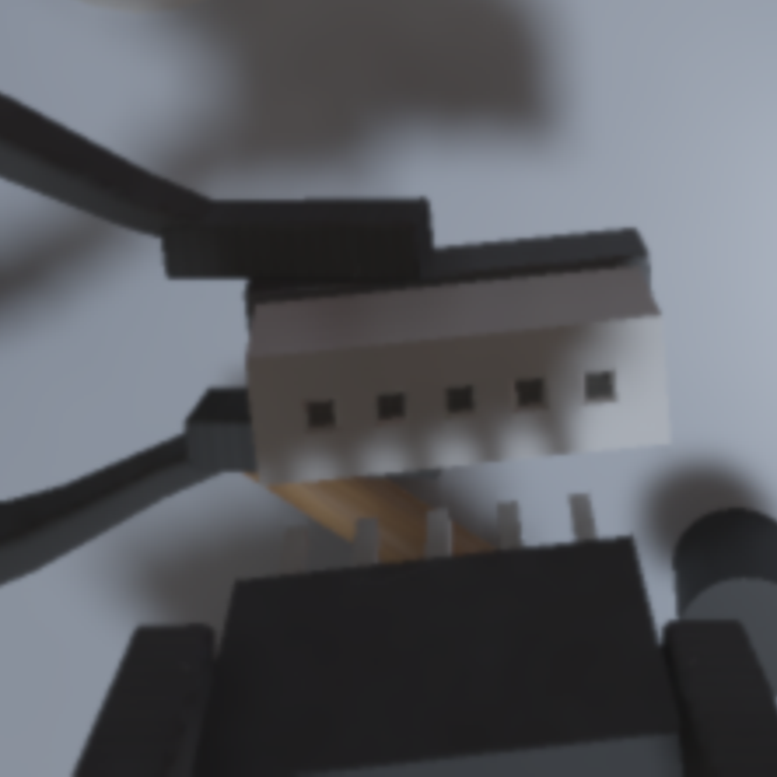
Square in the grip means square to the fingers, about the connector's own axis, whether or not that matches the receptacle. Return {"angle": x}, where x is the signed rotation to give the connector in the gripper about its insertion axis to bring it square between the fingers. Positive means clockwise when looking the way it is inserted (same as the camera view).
{"angle": 7}
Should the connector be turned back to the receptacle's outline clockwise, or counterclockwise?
clockwise
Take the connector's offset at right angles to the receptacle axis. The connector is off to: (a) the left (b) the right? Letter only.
a
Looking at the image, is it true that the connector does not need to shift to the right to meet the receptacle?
No
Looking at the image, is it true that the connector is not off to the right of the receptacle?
Yes
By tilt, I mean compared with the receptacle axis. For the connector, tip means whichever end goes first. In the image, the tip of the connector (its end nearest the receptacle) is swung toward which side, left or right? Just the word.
right
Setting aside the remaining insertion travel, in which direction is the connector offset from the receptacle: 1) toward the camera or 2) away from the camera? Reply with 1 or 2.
2
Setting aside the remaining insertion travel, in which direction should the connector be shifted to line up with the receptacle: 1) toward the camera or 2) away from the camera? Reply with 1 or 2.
1
